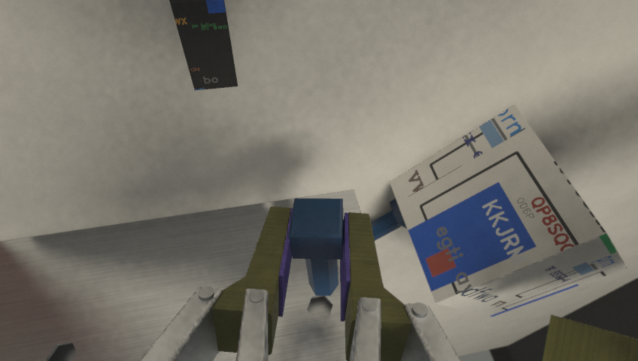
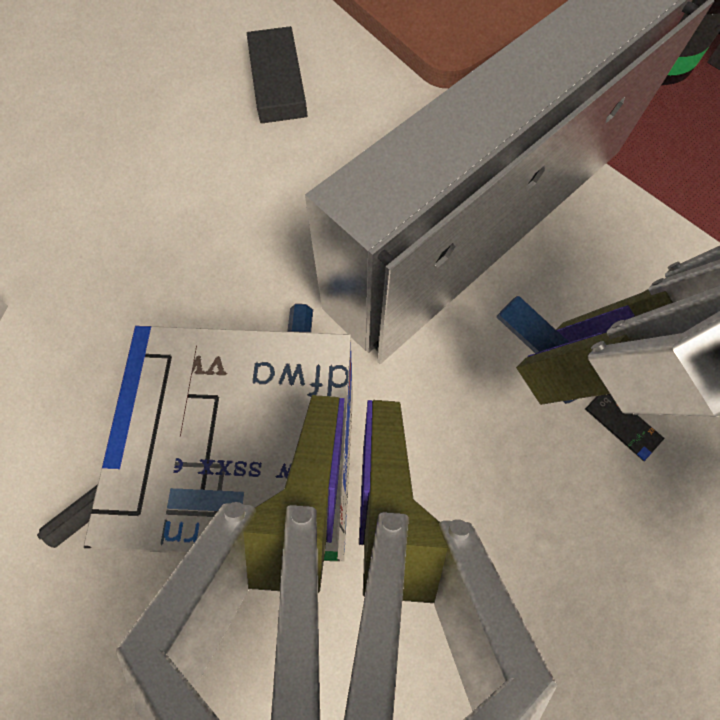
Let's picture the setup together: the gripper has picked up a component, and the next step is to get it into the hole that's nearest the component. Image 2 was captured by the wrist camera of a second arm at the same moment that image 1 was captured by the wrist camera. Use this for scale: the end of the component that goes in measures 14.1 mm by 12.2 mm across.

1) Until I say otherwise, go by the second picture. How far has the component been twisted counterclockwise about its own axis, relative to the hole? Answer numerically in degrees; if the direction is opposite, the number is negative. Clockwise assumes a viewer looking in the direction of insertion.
-15
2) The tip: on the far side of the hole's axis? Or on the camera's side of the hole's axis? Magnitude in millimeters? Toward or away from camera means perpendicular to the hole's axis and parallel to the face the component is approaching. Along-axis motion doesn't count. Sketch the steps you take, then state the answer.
The second picture: tip at (506, 306), hole at (445, 255)
The first picture: tip at (323, 284), hole at (320, 307)
Let g be the gap along the axis, d the offset away from the second picture's camera, and s the offset downward in the second picture
s ≈ -0.6 mm
In the second picture it looks 35.9 mm out along the axis: 0.96 g + 0.28 d = 35.9
In the first picture it looks 0.5 mm across the axis (right is positive): -0.76 d + 0.65 s = 0.5
Solving: g = 37.7 mm, d = -1.2 mm
=> 1.2 mm to the camera's side
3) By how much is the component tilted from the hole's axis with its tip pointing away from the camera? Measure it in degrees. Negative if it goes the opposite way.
-11
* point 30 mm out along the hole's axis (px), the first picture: (322, 288)
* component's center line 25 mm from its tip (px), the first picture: (320, 254)
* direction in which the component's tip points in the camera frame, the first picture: [0.06, 0.72, 0.69]
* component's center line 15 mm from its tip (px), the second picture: (531, 328)
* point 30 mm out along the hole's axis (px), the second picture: (493, 296)
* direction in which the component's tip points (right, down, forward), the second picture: [-0.72, -0.69, 0.08]
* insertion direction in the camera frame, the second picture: [-0.68, -0.68, 0.28]
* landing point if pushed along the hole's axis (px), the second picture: (445, 254)
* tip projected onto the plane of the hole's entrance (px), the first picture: (320, 309)
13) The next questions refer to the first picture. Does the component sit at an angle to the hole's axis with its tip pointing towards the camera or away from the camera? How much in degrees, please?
9 degrees towards
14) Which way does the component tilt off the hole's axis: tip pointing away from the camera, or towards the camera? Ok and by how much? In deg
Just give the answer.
9 degrees towards
